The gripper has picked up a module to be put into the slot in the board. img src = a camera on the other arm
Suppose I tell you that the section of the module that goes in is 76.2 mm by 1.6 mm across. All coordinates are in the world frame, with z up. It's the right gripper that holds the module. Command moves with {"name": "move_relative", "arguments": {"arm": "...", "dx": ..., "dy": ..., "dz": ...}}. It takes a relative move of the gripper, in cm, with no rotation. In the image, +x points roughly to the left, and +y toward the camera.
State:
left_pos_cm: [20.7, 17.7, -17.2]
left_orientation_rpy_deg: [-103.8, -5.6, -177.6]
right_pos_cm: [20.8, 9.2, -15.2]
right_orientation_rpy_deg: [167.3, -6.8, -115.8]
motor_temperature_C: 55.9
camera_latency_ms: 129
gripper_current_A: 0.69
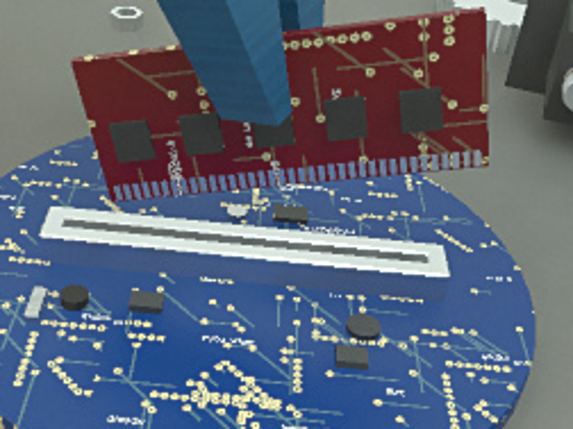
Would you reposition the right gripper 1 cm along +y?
{"name": "move_relative", "arguments": {"arm": "right", "dx": 0.0, "dy": 1.0, "dz": 0.0}}
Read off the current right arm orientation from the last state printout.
[167.3, -6.8, -115.8]
